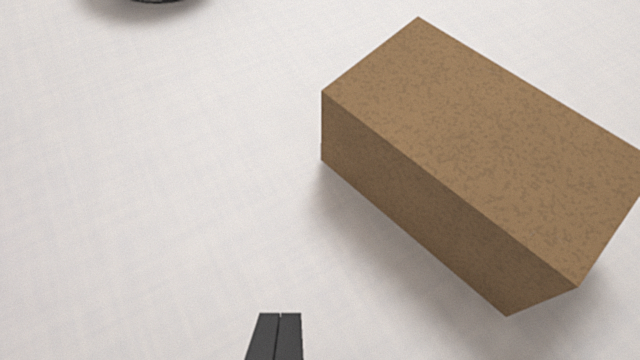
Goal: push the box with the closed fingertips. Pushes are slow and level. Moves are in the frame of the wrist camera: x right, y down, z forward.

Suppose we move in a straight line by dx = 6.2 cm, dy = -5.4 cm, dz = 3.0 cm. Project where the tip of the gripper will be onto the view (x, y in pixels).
[471, 147]

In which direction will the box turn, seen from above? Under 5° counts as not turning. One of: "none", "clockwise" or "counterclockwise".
none
